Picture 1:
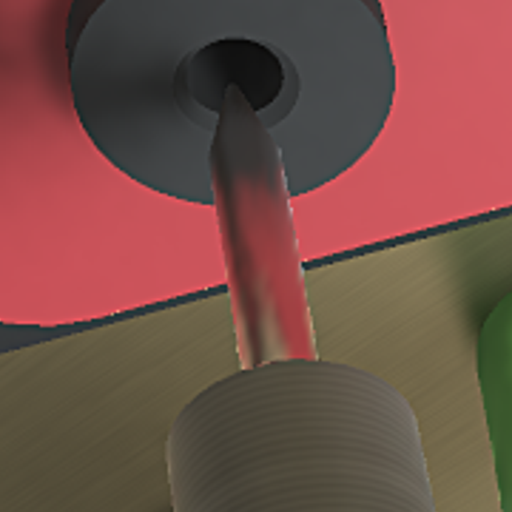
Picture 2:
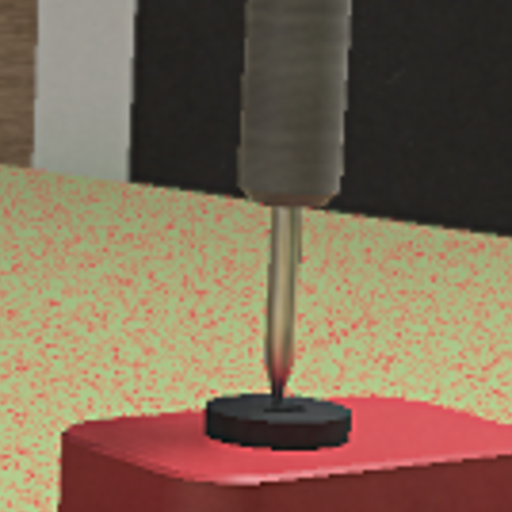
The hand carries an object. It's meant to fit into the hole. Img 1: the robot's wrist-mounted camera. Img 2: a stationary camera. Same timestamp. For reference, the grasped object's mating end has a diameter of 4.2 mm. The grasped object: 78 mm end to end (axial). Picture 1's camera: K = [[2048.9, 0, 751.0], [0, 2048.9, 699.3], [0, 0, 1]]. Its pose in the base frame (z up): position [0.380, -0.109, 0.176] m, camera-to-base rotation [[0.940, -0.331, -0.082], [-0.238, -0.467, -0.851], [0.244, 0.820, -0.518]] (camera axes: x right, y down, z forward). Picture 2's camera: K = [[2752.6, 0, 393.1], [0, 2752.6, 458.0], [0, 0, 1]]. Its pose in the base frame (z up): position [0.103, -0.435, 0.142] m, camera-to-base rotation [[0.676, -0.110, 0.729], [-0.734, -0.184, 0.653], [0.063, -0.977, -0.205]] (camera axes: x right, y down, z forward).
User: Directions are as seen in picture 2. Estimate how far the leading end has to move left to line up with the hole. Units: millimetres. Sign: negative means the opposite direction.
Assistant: -0.3

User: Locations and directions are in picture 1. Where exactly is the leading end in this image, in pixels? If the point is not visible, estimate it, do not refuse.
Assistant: (232, 87)

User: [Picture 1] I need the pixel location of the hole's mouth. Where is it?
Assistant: (236, 86)

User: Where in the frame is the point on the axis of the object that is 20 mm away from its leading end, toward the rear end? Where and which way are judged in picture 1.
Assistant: (274, 330)

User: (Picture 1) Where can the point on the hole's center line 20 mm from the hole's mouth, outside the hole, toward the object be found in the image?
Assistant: (278, 329)

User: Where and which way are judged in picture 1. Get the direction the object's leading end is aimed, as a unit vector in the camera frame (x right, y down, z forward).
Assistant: [-0.25, -0.82, 0.52]

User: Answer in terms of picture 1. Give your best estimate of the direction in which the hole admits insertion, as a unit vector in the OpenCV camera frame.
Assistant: [-0.24, -0.82, 0.52]

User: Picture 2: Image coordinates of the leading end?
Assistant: (276, 406)

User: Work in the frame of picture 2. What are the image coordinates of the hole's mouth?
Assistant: (278, 407)

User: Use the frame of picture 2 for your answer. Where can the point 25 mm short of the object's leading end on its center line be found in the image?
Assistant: (287, 214)

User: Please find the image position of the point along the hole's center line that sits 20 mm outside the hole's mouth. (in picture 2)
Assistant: (287, 254)

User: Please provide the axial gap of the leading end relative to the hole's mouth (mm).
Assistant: 0.2

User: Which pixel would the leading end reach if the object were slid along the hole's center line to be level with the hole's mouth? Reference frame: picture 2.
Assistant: (276, 407)

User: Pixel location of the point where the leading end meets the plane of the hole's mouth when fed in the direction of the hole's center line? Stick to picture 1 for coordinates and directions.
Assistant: (232, 85)
